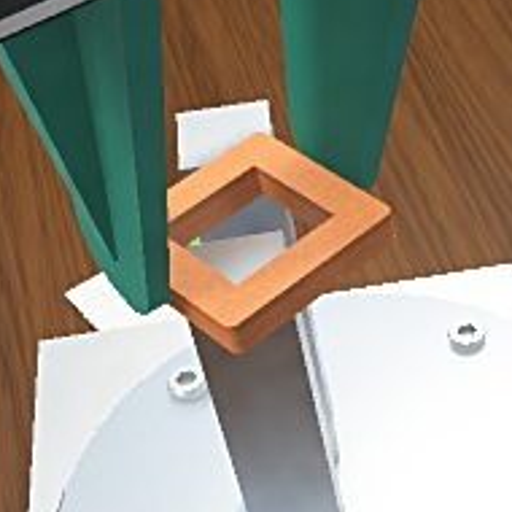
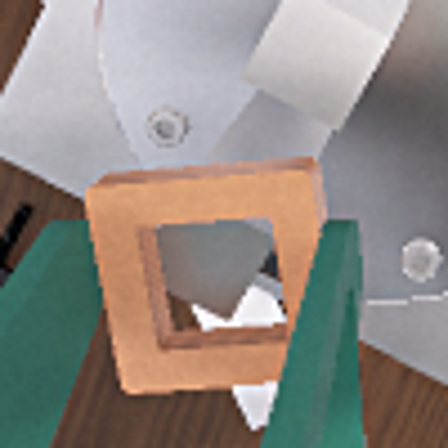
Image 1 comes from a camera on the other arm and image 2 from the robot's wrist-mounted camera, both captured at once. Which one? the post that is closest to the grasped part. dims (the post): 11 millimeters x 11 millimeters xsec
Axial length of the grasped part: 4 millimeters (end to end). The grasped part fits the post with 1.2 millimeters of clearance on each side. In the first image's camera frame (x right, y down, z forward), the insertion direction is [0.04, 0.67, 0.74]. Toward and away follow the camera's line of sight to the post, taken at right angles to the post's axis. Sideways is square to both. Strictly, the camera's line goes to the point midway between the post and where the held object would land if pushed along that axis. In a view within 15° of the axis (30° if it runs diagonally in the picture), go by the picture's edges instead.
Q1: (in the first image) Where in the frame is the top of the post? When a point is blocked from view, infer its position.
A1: (235, 271)
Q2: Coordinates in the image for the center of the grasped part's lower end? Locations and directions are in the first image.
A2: (254, 251)
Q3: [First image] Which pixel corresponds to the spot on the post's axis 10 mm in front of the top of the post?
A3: (216, 199)
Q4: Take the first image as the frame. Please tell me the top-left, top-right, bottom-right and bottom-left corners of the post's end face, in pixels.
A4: (182, 246), (282, 230), (290, 298), (185, 315)
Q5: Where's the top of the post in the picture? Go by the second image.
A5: (205, 256)
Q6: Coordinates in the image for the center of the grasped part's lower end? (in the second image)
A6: (226, 266)
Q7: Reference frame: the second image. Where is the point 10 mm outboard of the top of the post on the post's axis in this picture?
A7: (175, 303)
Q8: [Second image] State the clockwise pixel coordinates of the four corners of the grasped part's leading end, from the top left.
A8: (99, 172), (319, 154), (348, 357), (138, 372)
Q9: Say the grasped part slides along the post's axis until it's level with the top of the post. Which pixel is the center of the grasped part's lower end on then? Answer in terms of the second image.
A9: (230, 260)
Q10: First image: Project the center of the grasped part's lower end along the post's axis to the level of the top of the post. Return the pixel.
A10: (257, 262)
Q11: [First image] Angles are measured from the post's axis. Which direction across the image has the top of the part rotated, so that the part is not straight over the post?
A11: Left
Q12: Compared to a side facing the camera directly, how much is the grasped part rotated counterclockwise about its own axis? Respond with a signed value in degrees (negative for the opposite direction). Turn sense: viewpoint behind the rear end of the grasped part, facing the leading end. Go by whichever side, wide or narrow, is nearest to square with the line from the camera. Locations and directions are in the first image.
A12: +28.3
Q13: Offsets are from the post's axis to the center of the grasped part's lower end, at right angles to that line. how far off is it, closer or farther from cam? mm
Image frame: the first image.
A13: farther, 0.7 mm
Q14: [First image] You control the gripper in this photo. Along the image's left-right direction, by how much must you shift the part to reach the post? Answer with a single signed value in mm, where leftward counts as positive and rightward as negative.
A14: +2.5 mm
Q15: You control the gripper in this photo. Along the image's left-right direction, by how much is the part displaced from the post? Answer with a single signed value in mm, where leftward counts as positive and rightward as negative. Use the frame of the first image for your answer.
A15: -2.5 mm
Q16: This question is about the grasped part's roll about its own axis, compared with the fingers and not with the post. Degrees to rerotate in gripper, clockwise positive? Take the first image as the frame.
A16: +5.5°
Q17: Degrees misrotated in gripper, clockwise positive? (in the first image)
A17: -5.5°
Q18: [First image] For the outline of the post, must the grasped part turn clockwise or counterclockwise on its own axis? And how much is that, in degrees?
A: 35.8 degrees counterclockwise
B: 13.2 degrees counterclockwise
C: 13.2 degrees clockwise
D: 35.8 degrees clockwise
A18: D
